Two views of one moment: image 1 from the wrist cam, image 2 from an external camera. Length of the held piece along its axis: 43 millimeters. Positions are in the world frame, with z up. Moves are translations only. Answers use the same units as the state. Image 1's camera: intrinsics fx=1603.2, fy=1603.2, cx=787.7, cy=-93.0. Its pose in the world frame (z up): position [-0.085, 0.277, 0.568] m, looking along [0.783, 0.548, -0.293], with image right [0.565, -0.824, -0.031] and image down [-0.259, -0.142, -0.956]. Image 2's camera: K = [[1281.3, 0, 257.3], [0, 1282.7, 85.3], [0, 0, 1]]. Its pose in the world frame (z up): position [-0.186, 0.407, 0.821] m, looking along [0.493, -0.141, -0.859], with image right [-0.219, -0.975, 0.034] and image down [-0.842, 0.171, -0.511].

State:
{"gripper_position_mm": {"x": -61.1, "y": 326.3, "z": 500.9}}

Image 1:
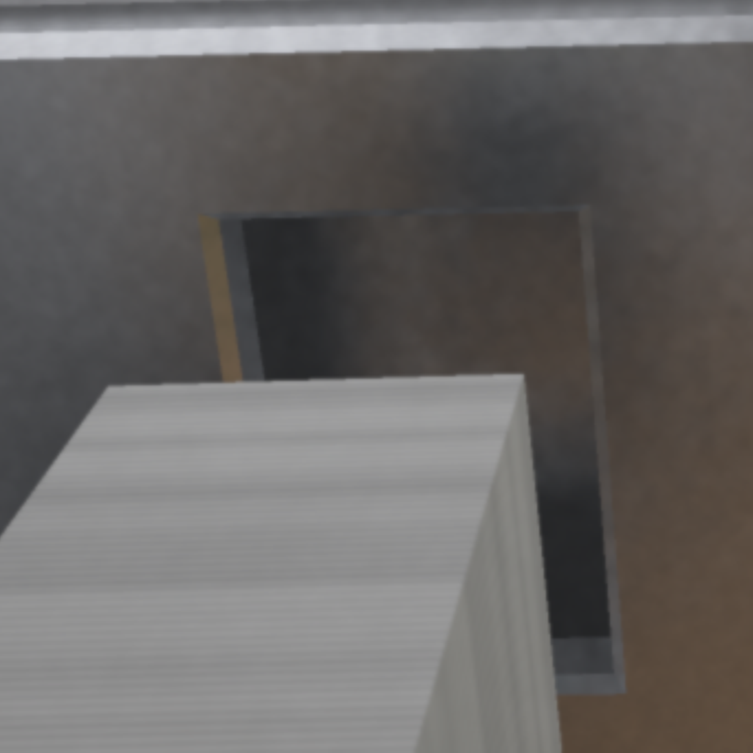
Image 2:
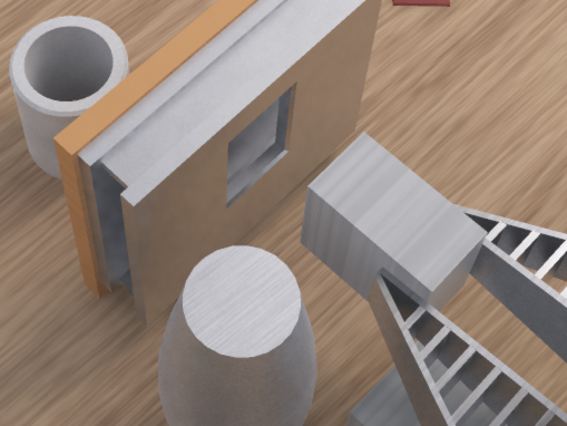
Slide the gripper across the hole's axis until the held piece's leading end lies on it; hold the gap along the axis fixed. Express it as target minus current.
{"x": -1.3, "y": 2.0, "z": -5.0}
